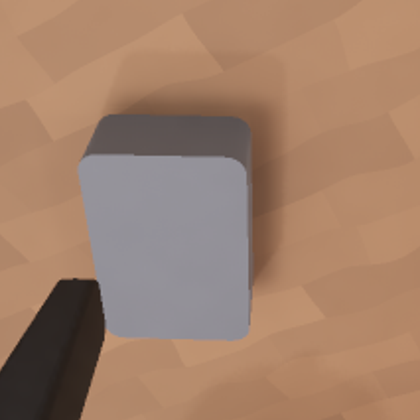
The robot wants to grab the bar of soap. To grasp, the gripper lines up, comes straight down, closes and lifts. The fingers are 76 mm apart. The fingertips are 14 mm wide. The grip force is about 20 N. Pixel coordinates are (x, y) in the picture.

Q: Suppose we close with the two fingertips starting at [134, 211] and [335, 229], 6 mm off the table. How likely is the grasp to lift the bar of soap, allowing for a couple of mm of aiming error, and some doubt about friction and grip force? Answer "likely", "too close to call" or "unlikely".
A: unlikely
